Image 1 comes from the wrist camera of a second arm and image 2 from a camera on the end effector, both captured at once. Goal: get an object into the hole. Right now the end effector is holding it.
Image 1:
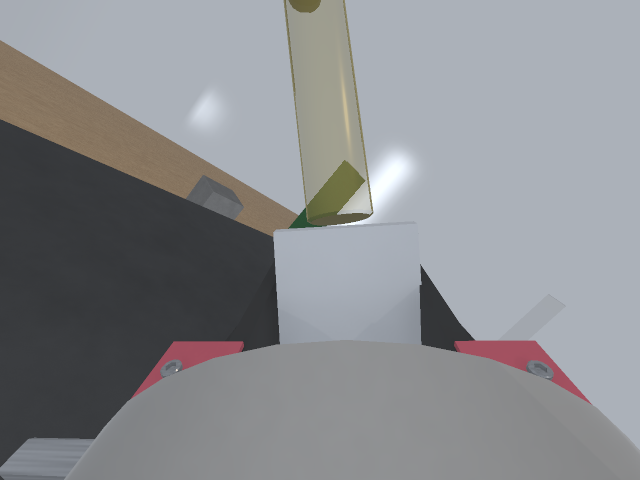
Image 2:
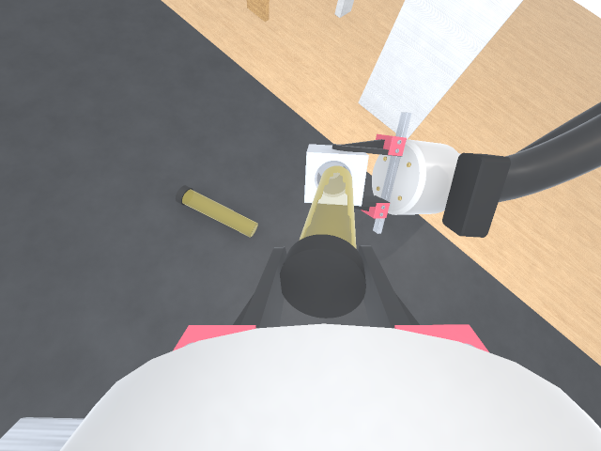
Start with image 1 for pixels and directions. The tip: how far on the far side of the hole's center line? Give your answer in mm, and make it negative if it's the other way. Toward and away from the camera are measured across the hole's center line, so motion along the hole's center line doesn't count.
-3
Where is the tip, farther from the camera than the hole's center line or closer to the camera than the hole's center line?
closer
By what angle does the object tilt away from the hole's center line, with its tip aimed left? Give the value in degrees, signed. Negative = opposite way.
-3.4
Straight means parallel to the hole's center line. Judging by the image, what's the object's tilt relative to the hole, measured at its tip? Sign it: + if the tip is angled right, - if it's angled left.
3.4°
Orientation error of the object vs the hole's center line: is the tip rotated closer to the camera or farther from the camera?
closer
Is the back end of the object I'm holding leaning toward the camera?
No.
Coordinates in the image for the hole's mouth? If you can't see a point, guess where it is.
[341, 228]
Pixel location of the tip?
[340, 219]
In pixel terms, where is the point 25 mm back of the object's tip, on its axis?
[333, 161]
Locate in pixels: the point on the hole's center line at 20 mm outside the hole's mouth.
[338, 181]
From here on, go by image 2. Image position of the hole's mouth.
[333, 179]
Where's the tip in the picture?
[336, 181]
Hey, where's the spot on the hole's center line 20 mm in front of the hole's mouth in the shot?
[334, 185]
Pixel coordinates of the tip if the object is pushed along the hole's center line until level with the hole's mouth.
[336, 180]
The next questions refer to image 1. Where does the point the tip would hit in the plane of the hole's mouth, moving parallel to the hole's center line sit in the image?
[340, 228]
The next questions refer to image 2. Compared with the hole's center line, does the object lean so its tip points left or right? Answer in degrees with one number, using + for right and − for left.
6.0
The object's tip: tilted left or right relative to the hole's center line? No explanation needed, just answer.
right
